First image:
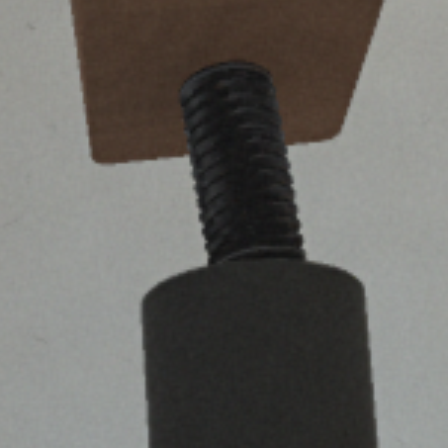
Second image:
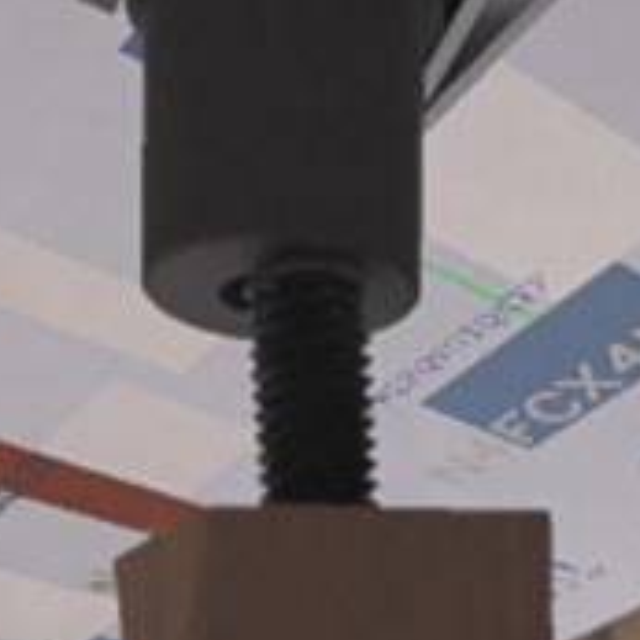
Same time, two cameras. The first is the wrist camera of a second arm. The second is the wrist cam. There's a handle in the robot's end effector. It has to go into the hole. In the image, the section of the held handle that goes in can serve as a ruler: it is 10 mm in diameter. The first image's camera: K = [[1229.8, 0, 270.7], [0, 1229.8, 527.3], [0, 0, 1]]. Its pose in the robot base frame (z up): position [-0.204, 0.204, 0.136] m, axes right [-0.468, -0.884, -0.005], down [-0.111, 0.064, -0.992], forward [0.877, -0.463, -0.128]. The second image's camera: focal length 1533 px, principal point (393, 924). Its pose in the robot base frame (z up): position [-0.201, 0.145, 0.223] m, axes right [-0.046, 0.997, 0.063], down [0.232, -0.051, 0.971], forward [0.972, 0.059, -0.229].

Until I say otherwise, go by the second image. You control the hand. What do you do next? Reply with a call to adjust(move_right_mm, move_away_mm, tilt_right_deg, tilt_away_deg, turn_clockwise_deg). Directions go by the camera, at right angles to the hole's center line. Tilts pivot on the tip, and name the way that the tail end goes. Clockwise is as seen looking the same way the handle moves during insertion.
adjust(-2.0, 5.7, -4, -4, 0)

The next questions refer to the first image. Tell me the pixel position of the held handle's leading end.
(259, 271)

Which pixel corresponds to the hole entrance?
(252, 297)

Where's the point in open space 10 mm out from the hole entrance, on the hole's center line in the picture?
(246, 205)

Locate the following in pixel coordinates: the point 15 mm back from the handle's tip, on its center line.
(234, 131)

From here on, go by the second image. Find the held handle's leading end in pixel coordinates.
(306, 279)

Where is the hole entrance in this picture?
(281, 297)

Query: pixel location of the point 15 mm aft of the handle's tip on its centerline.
(318, 473)

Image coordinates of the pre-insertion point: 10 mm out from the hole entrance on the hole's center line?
(280, 419)

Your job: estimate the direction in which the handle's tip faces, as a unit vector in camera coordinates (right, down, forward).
[-0.06, -0.99, -0.11]

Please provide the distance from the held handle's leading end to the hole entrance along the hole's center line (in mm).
0.6

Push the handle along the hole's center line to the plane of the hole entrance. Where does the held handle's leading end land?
(306, 271)

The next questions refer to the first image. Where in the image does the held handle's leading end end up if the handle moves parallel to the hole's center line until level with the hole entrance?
(259, 277)

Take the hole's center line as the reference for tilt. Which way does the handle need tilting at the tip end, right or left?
Left

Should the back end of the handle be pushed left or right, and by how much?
Right, 6°

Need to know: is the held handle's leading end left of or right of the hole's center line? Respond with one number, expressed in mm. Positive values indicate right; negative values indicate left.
+0.8

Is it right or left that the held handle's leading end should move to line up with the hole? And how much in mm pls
0.8 mm left
